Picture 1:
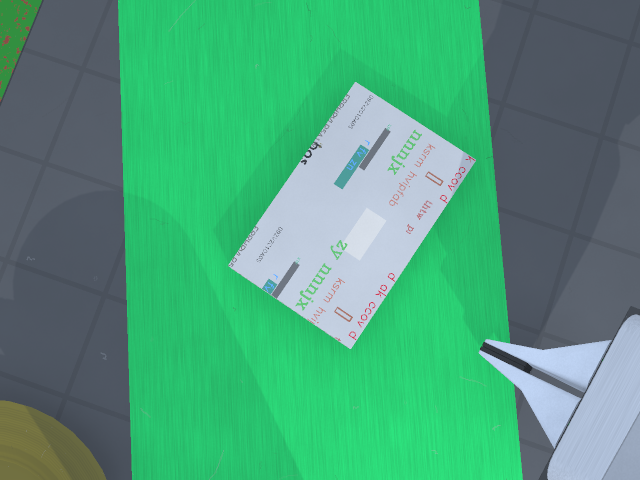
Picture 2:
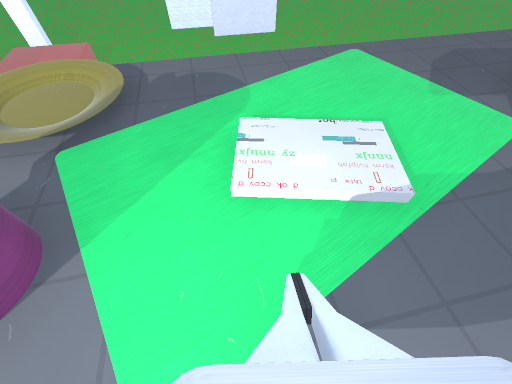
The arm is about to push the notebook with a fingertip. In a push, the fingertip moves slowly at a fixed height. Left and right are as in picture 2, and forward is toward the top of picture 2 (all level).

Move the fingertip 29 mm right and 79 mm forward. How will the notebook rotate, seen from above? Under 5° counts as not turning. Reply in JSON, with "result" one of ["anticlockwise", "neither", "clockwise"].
{"result": "anticlockwise"}
